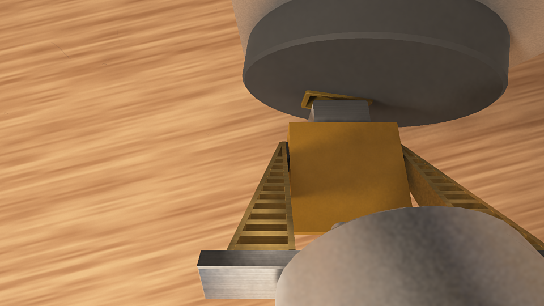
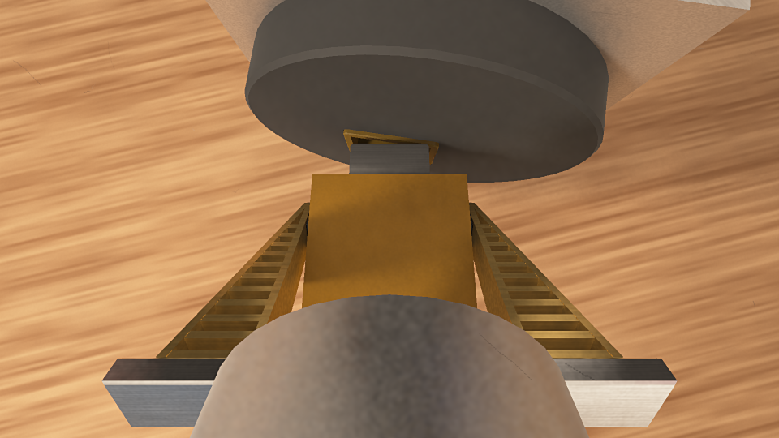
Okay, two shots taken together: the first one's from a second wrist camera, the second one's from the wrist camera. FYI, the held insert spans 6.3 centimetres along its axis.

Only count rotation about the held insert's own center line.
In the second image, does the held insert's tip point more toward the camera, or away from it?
Away
